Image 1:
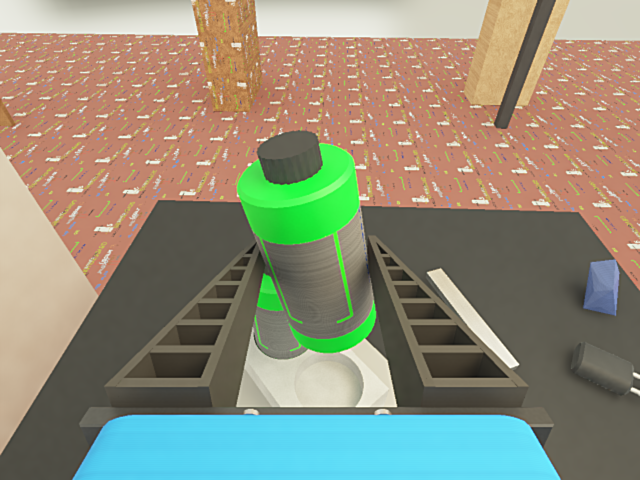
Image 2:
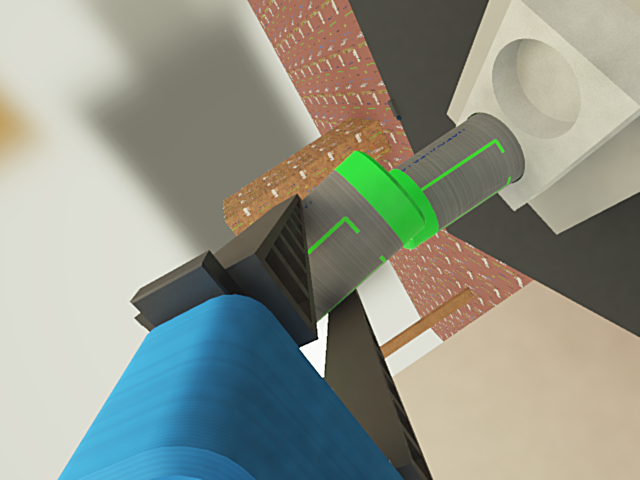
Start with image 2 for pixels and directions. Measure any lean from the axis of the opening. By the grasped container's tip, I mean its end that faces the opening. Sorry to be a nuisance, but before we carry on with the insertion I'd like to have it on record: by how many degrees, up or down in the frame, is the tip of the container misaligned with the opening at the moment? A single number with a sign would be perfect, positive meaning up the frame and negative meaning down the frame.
+9°
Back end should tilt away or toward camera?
toward
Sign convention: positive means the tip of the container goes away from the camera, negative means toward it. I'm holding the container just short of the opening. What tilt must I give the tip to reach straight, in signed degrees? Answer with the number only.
7
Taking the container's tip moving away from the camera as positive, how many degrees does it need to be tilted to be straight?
7°
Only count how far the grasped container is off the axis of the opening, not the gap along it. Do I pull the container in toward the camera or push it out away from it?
Push it out away from the camera, 2.4 mm.
